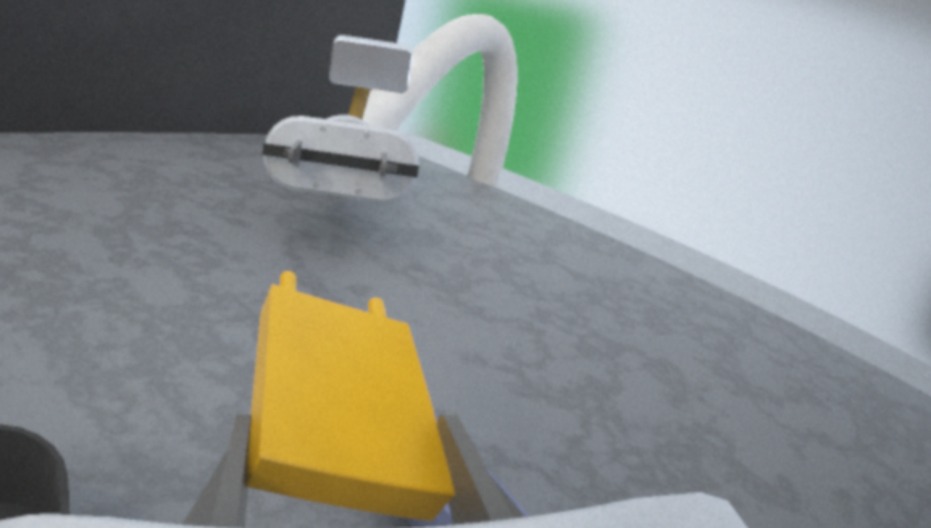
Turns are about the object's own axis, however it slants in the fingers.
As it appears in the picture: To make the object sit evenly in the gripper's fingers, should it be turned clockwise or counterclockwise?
counterclockwise
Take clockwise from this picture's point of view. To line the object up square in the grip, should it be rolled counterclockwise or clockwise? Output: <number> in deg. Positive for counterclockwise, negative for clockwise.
18
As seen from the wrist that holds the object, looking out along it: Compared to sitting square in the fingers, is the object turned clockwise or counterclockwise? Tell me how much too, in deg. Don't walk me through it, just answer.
clockwise, 18°
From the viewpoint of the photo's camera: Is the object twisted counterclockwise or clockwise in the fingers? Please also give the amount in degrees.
clockwise, 18°
